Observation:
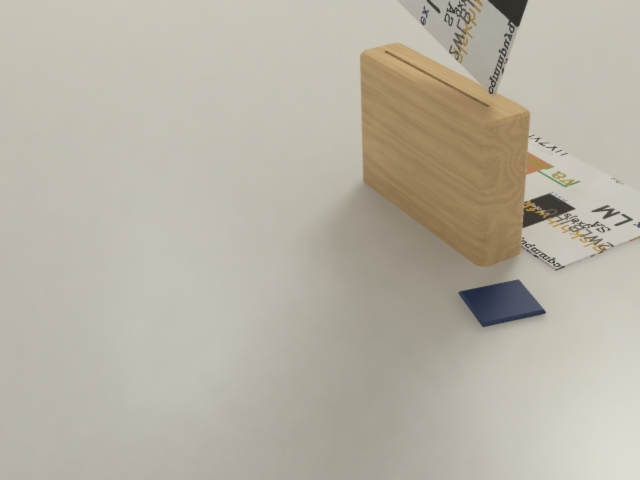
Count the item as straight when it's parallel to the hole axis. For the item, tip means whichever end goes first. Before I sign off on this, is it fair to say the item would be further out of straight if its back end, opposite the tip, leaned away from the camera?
No
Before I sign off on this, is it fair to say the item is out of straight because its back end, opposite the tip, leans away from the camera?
No
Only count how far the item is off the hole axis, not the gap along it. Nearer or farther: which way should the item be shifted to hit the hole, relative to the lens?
Nearer
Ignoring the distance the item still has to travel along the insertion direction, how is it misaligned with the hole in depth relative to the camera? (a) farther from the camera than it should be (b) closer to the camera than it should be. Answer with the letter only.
a
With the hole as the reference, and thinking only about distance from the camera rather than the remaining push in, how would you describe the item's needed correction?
Closer to the camera
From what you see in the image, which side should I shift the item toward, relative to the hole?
The left
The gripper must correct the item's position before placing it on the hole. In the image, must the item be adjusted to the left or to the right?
To the left
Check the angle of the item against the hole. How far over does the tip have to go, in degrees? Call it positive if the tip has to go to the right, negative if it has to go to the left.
+13°
